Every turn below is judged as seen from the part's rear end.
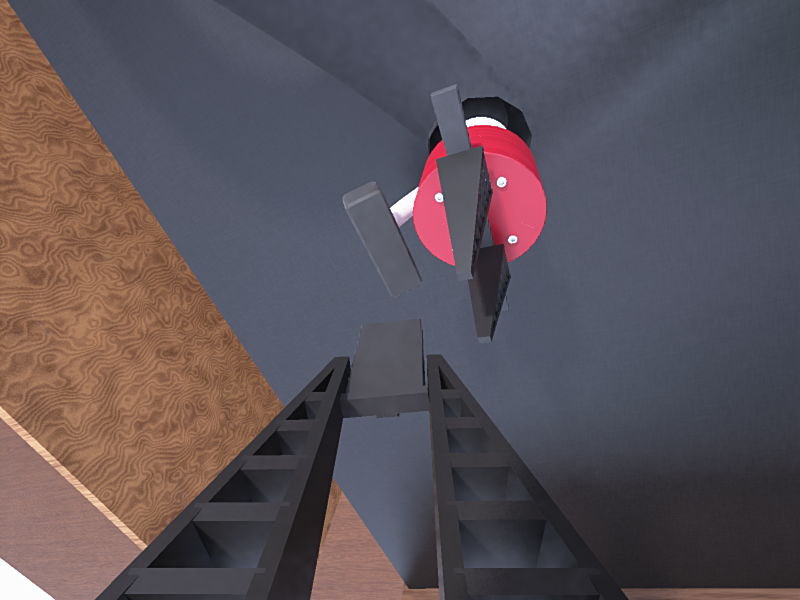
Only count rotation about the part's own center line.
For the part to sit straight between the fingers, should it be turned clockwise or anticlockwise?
clockwise

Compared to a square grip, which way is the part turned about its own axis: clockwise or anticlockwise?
anticlockwise
